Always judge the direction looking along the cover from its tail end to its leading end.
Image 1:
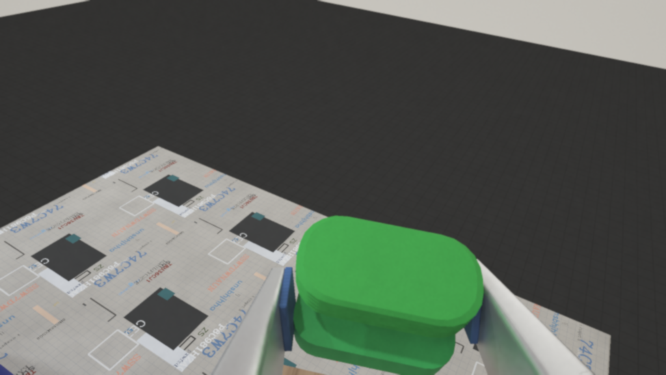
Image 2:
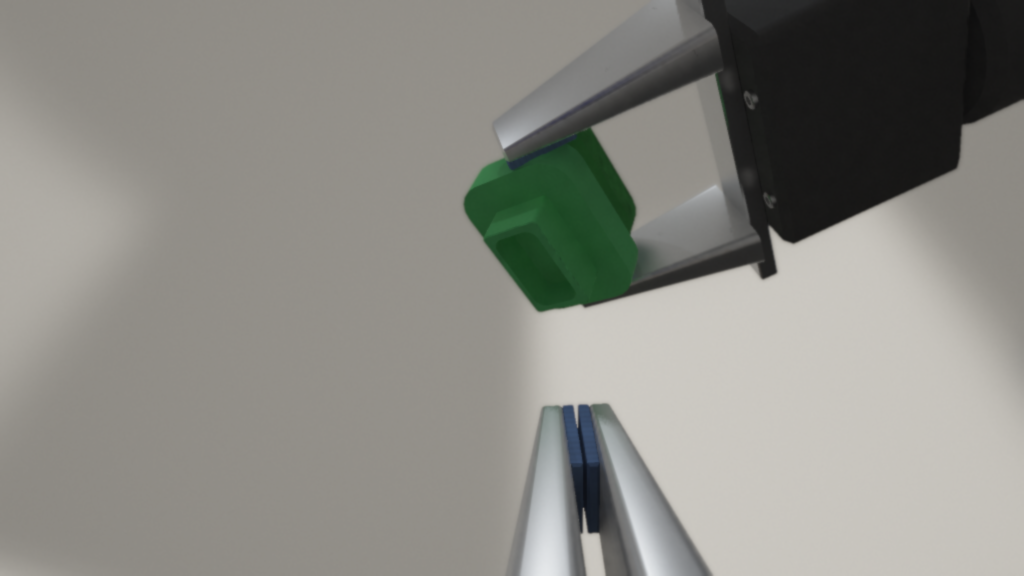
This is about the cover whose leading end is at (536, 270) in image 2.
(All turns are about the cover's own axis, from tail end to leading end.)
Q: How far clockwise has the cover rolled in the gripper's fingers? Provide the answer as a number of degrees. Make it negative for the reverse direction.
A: 12.1
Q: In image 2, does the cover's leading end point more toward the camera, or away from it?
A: toward
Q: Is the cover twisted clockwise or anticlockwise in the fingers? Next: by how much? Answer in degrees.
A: clockwise, 12.1 degrees
